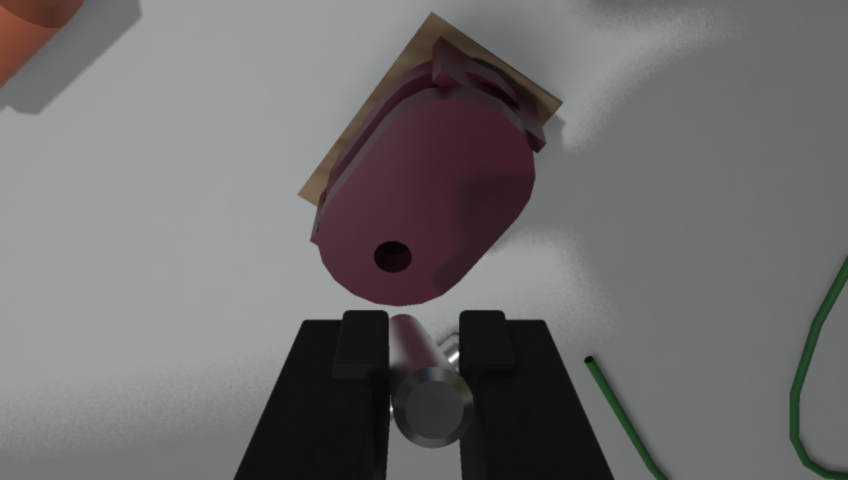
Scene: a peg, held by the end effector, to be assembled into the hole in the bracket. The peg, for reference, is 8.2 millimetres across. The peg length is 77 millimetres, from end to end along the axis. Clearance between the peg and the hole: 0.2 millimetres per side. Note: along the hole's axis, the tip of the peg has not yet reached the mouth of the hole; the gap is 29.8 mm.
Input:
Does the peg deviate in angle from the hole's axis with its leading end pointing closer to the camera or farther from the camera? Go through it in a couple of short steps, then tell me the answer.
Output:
If it were straight, the peg would be seen about 39° from end-on
It's seen about 6° from end-on
Its tail end leans 39 - 6 = 33° closer to the camera, so its leading end points farther from the camera
Final answer: Farther

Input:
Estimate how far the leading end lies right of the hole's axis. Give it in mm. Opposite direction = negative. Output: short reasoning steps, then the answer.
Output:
Leading end at [402, 334], hole at [392, 257]
Gap along the axis ≈ 29.8 mm
Pushed straight in, it lands at [406, 250]
Its miss has a component of 13.0 px right
Scale that way ≈ 4.49 px/mm
Offset = 13.0 / 4.49 = 2.9 mm
Final answer: 2.9

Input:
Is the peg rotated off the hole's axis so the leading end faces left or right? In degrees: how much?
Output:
Left, 2°

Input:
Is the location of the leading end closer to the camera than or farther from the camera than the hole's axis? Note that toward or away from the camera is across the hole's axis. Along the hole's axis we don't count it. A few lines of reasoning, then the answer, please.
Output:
Leading end at [402, 334], hole at [392, 257]
Gap along the axis ≈ 29.8 mm
Pushed straight in, it lands at [406, 250]
Its miss has a component of 7.5 px closer to the camera
Scale that way ≈ 3.75 px/mm
Offset = 7.5 / 3.75 = 2.0 mm
Final answer: Closer
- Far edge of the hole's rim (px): [392, 272]
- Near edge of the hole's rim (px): [393, 240]
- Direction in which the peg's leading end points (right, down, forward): [-0.07, 0.02, 1.00]
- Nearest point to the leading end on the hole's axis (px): [387, 342]
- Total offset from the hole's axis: 3.5 mm
